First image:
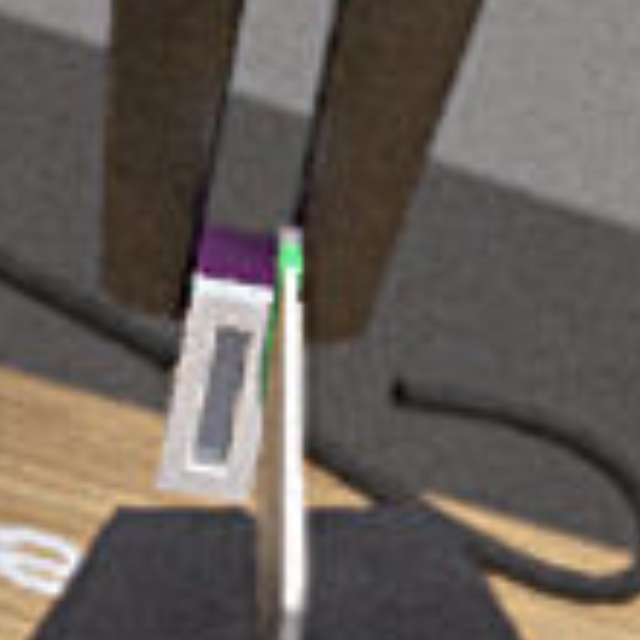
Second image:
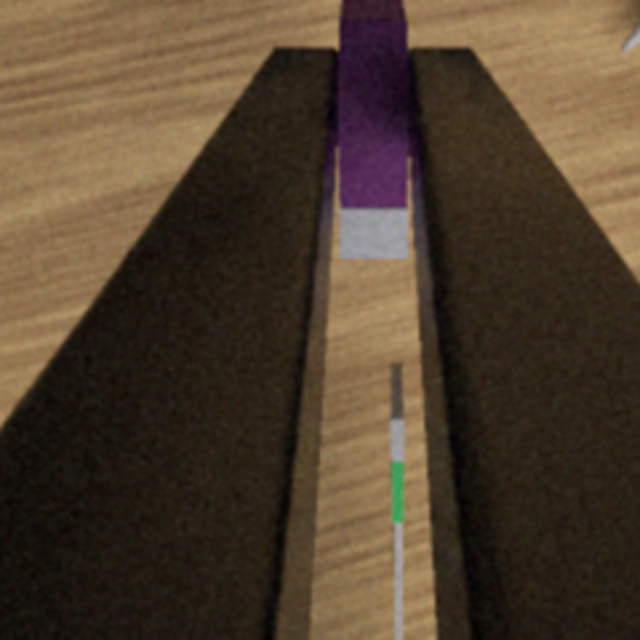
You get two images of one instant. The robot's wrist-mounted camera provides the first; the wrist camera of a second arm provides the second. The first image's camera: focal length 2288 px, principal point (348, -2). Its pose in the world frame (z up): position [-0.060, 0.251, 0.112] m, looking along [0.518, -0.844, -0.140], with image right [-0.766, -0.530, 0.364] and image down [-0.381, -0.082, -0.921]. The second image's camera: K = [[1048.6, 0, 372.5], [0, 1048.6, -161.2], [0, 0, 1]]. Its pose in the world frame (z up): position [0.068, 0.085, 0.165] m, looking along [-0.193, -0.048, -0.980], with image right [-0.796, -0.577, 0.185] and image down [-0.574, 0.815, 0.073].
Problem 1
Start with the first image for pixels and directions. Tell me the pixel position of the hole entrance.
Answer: (220, 399)
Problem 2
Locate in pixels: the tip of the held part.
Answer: (279, 293)
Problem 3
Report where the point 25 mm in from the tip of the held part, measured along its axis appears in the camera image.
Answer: (278, 423)
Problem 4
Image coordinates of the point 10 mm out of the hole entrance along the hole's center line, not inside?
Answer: (216, 441)
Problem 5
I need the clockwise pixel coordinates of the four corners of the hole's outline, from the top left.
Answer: (217, 327), (250, 333), (223, 470), (191, 464)
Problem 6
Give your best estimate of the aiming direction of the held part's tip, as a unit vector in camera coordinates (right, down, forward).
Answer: [-0.03, -0.17, 0.99]
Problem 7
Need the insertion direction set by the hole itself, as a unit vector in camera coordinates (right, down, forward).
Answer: [-0.03, -0.12, 0.99]
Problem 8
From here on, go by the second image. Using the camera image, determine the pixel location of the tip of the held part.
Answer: (396, 390)
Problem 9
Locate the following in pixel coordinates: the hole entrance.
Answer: (372, 228)
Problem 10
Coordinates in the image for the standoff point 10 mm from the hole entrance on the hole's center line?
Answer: (372, 320)
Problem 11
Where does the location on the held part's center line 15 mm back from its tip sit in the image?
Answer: (397, 536)
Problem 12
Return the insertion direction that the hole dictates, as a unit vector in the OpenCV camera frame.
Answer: [0.00, -1.00, -0.03]
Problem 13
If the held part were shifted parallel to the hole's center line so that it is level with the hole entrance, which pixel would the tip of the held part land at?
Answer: (396, 275)
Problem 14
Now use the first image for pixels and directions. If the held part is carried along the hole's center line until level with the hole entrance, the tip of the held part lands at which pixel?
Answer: (279, 255)
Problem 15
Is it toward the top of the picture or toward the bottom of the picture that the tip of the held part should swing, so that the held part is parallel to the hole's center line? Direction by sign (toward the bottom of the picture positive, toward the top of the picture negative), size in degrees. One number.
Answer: 3
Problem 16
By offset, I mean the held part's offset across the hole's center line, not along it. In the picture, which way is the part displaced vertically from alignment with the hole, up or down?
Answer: Up
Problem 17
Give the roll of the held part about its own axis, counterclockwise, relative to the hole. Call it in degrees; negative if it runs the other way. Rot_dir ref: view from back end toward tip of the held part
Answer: 1
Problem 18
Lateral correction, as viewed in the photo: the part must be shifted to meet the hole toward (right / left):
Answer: Left
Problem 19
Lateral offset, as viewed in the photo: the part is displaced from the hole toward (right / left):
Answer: Right
